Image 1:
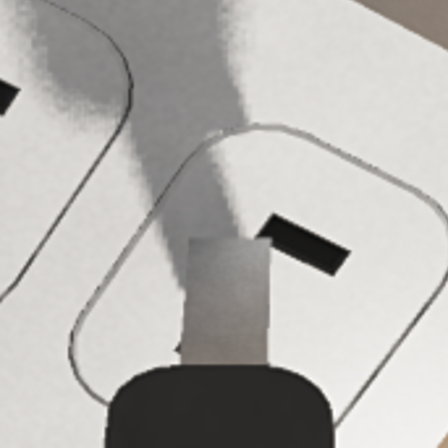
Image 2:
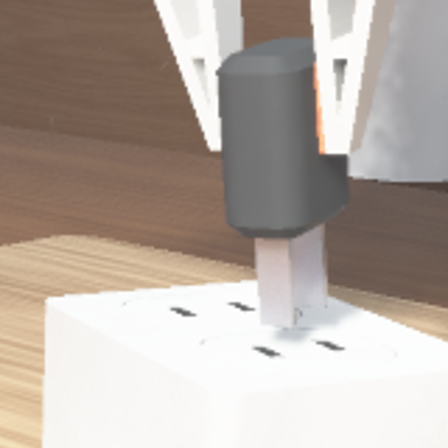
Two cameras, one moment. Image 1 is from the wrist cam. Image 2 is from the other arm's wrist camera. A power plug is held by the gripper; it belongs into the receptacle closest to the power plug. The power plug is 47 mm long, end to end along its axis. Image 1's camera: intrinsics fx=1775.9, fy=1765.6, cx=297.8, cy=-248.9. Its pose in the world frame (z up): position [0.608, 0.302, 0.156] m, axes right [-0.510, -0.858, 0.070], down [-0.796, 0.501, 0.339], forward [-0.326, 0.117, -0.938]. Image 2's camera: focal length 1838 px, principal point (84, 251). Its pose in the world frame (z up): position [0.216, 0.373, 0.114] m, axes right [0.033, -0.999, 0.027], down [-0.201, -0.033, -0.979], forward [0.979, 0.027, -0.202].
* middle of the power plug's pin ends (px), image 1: (231, 304)
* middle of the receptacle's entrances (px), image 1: (262, 301)
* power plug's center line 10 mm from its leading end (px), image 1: (227, 400)
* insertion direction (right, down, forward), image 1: [-0.07, -0.34, 0.94]
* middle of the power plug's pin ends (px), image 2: (294, 316)
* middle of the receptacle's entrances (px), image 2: (298, 348)
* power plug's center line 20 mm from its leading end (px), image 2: (288, 205)
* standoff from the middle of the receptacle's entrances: 4.7 mm
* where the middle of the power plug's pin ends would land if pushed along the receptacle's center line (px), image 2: (293, 342)
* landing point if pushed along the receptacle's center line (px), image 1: (229, 269)
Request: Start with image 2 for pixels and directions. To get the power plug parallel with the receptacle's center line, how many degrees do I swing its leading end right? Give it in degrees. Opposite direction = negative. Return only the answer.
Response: -6
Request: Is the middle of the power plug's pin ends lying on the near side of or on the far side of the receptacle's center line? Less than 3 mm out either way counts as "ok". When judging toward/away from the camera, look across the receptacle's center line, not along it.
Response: far side
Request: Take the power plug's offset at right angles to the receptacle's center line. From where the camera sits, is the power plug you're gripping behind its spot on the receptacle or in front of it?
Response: Behind
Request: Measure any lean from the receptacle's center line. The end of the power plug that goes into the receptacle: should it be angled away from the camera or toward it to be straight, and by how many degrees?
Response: Toward the camera, 3°
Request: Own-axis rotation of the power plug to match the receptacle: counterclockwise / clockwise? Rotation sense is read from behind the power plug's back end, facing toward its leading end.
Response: clockwise
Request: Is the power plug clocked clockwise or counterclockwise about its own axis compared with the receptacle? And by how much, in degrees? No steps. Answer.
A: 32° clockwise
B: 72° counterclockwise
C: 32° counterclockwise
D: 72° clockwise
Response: C
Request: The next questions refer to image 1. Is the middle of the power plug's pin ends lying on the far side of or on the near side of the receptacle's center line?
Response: near side
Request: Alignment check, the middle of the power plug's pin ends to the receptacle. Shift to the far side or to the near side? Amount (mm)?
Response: 3.5 mm to the far side
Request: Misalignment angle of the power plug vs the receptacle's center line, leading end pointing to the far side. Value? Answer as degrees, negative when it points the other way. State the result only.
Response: -5
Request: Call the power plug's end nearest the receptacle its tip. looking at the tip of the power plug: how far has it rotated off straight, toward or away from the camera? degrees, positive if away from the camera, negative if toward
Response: -5°
